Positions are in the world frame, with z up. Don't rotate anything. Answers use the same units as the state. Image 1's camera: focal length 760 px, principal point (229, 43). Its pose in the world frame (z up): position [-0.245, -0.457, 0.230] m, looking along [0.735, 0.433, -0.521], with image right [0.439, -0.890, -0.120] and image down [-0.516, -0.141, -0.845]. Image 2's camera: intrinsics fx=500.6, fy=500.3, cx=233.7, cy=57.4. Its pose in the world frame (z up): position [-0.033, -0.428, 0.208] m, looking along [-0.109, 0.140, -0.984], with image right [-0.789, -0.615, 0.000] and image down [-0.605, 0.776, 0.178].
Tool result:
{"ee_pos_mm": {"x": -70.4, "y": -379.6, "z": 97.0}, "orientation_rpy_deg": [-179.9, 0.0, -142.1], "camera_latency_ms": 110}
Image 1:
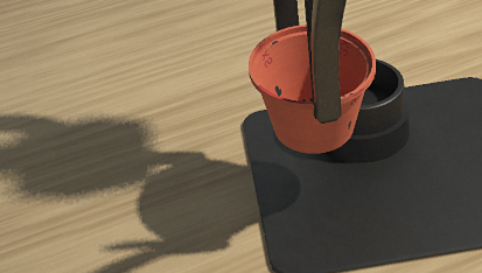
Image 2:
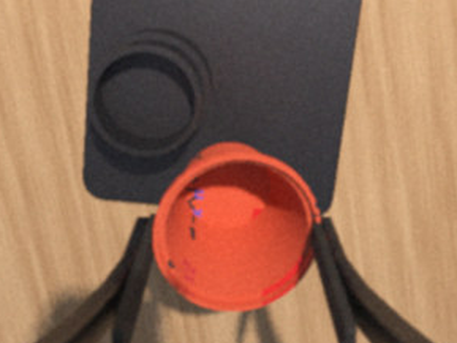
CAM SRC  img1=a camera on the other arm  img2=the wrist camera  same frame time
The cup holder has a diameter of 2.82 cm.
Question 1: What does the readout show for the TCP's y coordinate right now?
-379.6
